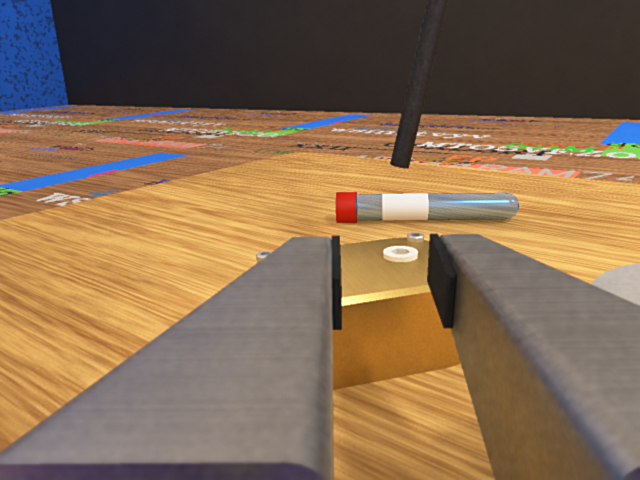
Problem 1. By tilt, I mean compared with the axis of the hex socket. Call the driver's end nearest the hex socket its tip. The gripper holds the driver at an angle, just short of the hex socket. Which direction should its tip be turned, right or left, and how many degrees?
Right, 13 degrees
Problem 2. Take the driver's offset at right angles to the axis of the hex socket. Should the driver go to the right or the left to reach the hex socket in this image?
The right
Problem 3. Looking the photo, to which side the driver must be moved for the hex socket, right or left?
Right
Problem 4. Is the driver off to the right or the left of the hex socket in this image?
The left
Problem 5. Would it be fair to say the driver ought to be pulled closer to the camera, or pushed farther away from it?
pulled
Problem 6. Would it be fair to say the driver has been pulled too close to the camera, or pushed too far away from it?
pushed
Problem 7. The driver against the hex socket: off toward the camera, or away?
away
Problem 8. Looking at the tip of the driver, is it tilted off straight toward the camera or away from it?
Toward
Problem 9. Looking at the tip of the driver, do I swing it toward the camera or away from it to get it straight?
Away
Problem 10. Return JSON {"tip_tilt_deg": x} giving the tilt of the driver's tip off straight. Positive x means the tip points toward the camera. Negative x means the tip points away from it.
{"tip_tilt_deg": 7}
